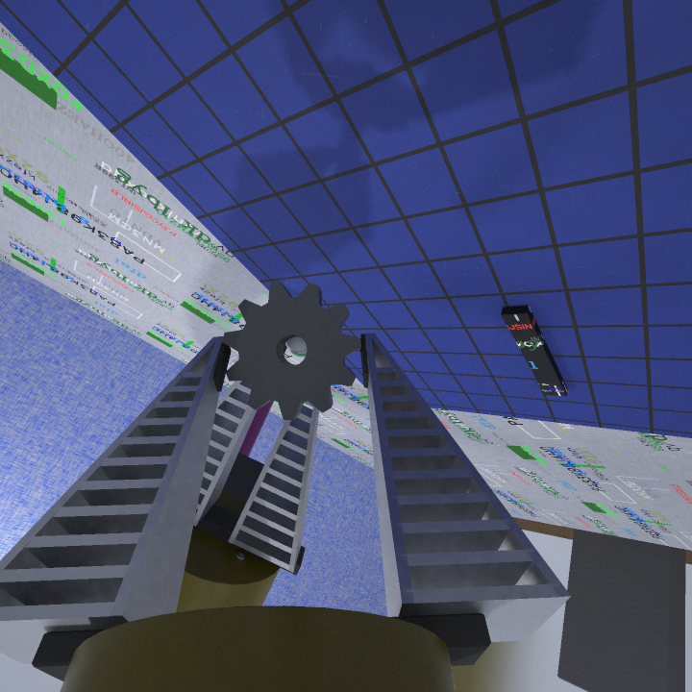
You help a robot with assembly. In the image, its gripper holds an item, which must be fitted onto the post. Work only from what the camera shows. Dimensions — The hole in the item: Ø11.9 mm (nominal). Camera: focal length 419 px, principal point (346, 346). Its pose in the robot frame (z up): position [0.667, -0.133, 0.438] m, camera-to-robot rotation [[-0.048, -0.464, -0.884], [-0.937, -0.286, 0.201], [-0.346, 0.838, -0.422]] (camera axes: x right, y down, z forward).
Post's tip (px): (297, 340)
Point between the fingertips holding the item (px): (295, 342)
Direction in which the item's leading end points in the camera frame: [0.02, 0.03, 1.00]
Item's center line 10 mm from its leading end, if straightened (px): (294, 350)
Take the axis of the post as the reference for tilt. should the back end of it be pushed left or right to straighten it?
right
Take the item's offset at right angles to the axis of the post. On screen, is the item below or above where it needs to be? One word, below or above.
below
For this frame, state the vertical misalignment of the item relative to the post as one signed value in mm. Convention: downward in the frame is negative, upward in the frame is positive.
-4.5 mm
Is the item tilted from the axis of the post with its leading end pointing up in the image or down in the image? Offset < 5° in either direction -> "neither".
neither
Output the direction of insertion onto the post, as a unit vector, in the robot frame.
[-0.90, 0.21, -0.39]
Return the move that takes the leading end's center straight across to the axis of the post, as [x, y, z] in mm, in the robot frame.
[2.0, 1.3, -3.8]
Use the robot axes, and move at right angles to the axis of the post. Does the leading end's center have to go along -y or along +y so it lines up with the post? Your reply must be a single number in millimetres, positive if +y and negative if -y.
1.3
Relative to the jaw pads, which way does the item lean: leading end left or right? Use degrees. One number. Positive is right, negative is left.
3.1
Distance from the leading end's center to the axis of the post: 4.5 mm
